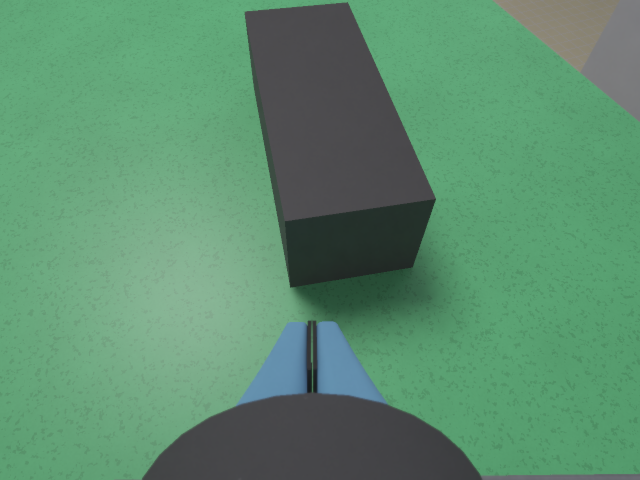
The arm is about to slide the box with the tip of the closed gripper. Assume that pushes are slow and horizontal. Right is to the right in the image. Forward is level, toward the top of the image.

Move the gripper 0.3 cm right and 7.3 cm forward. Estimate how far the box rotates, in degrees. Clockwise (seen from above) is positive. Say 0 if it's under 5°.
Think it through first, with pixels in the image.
The push goes from [312, 334] to [321, 163].
In the image, it goes mostly up.
The center of mass is at [322, 129]. Projected to the push's height, it's at [322, 121].
The push's line passes through the center of mass.
Pushing up, through the center of mass, slides it with almost no turn.
Answer: 0

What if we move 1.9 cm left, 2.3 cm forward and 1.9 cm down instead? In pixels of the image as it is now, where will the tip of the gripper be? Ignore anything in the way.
[260, 295]

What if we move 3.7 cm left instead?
[192, 333]
